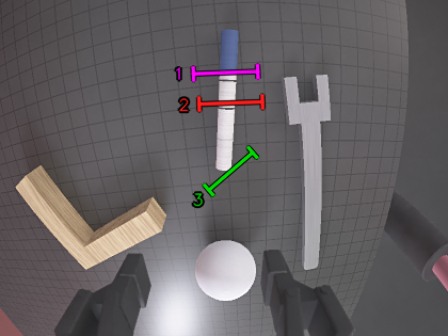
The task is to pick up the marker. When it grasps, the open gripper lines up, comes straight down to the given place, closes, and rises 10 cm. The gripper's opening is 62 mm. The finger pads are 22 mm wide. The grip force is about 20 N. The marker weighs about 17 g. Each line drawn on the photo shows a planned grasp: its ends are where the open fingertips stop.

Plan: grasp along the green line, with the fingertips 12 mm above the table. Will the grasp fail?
Yes.
